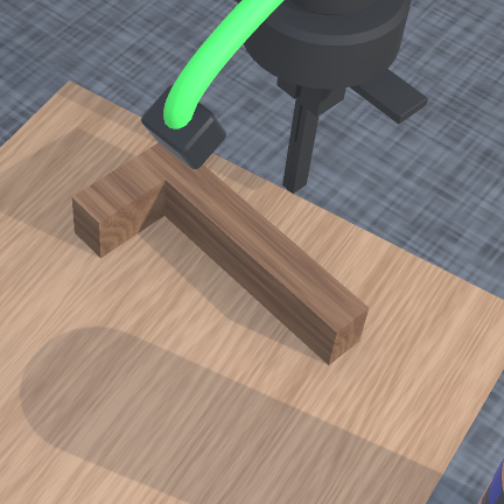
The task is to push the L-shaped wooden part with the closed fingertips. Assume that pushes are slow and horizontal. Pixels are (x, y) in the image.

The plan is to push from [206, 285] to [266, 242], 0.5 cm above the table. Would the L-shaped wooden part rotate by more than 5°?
Yes.

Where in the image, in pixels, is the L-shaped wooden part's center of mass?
[215, 236]

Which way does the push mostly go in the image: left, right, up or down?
right
